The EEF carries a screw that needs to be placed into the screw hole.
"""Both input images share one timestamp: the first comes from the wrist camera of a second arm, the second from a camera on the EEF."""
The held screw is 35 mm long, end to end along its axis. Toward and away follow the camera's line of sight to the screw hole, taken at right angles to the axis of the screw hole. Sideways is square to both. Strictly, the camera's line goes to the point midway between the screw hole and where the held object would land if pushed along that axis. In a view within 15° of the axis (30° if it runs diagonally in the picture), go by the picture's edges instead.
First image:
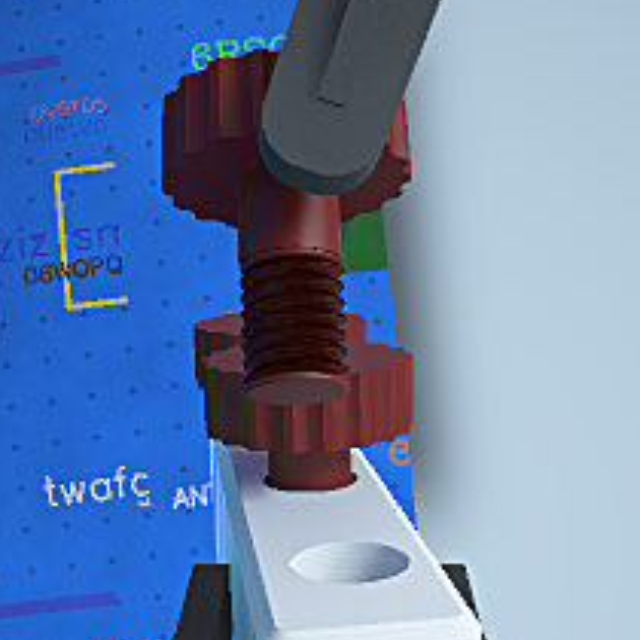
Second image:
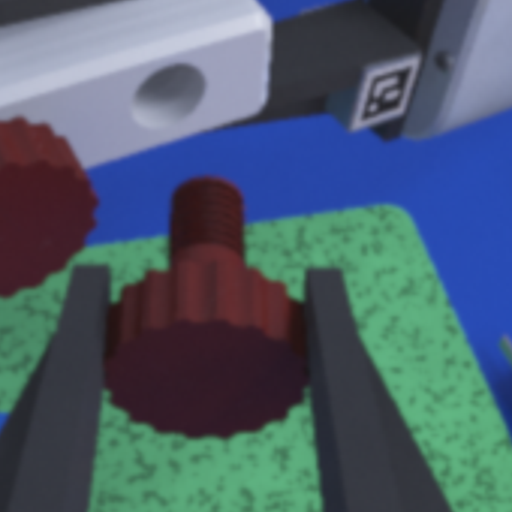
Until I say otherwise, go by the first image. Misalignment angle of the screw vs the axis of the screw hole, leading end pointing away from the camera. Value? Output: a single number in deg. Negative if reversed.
-26
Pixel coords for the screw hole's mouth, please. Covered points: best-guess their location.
[350, 561]
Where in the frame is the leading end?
[297, 393]
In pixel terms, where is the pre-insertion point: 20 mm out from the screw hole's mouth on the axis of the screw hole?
[347, 388]
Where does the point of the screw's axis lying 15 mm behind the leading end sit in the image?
[290, 265]
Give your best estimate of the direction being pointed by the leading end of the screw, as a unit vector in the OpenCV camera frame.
[0.05, 0.99, -0.10]
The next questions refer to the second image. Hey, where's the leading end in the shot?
[207, 200]
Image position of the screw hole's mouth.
[169, 96]
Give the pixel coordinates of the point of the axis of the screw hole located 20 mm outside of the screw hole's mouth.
[223, 175]
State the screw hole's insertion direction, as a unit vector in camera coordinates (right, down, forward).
[-0.44, -0.69, 0.58]
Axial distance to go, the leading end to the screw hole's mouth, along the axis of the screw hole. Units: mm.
19.3 mm
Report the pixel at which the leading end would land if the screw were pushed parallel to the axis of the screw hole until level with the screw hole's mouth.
[157, 123]
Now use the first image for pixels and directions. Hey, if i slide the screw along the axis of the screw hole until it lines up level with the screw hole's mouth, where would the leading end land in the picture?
[302, 558]
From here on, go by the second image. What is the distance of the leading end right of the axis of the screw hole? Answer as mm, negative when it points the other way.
-4.2
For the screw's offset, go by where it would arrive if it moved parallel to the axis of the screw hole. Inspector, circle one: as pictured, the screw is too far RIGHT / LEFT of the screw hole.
Left
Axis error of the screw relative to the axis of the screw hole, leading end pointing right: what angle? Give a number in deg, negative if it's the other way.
23
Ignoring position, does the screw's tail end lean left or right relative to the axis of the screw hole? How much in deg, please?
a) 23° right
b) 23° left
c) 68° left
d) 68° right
b
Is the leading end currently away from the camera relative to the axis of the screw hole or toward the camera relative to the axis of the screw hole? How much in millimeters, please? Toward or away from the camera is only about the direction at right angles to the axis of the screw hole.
Away, 3.9 mm
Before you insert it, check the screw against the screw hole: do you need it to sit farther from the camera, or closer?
Closer
